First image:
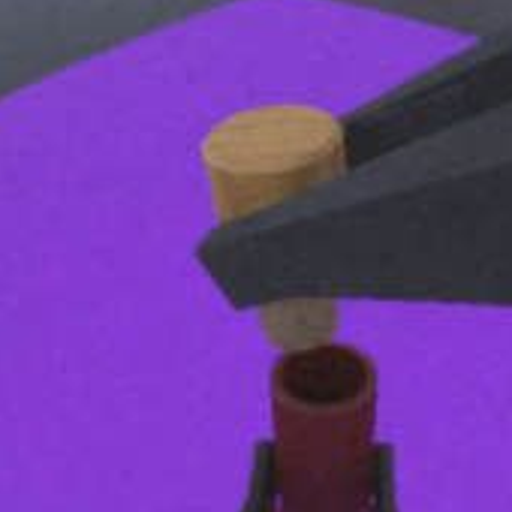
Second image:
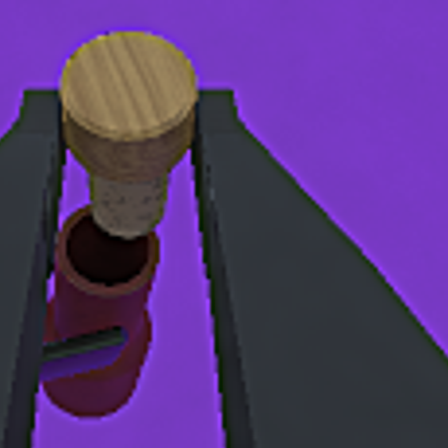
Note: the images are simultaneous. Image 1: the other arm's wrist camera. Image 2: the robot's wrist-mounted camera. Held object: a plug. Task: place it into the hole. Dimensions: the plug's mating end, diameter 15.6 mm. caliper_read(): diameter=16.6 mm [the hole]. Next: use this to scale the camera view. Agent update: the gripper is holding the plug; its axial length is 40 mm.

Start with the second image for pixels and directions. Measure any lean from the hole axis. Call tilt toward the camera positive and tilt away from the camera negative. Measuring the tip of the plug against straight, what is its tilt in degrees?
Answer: +3°
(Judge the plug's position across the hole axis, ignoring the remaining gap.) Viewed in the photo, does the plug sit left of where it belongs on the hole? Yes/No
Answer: No
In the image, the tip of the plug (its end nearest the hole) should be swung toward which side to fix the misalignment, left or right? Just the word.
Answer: left
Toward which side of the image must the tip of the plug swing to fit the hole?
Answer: Left
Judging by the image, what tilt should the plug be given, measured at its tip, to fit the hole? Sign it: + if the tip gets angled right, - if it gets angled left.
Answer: -5°
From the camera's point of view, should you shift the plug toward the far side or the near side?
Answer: The near side
